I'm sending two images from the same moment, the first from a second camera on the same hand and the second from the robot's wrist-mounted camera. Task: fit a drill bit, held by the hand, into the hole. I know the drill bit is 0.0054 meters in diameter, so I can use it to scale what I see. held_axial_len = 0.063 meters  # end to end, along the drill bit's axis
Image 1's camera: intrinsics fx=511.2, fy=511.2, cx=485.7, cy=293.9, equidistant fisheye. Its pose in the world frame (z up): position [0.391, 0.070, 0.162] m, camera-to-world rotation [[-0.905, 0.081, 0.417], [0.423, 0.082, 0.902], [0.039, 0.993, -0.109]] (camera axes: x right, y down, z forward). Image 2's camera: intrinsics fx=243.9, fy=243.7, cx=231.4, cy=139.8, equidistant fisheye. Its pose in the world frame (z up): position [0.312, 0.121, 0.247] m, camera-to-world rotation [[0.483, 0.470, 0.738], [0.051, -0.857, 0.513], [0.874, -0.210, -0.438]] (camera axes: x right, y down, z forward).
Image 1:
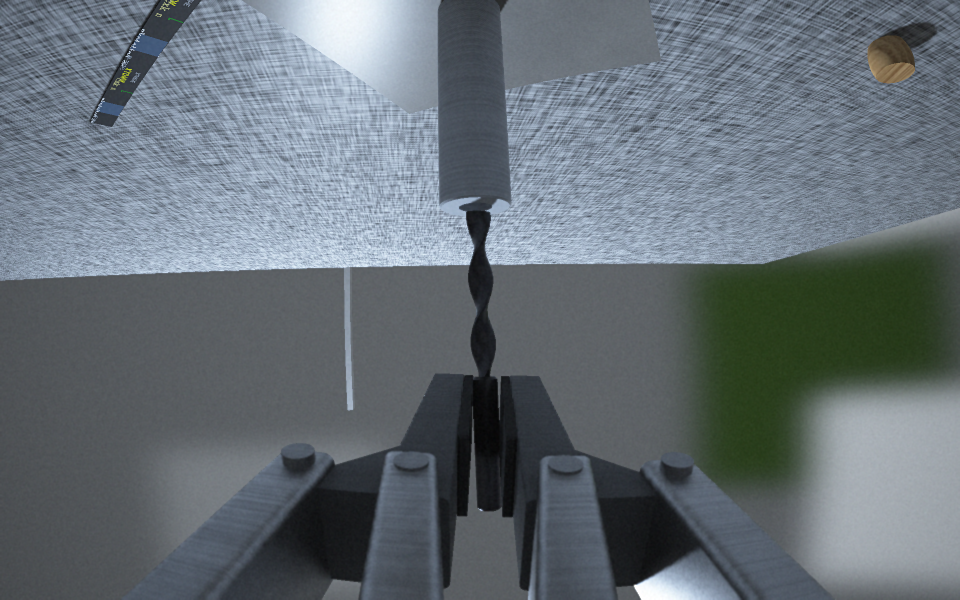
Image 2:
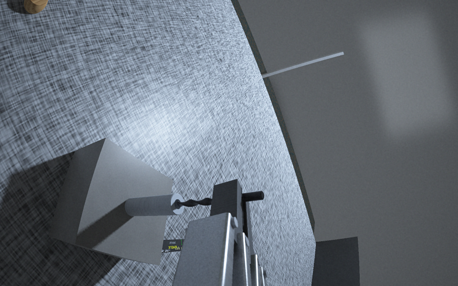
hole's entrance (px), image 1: (475, 207)
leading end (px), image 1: (478, 212)
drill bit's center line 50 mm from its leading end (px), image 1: (487, 448)
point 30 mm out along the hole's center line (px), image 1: (480, 347)
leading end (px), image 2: (178, 204)
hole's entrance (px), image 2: (177, 204)
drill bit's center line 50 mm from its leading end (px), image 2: (242, 197)
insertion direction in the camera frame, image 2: [-0.87, 0.21, 0.44]
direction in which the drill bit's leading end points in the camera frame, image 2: [-0.87, 0.21, 0.44]
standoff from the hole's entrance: 1.2 mm
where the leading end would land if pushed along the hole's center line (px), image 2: (177, 204)
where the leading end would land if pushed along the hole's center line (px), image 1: (478, 206)
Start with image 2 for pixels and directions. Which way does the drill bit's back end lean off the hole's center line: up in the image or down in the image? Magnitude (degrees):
0°
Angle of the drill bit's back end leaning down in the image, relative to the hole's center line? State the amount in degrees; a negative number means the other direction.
0
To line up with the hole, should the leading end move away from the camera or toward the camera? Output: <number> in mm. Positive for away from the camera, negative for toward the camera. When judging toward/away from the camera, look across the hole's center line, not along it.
+0.7
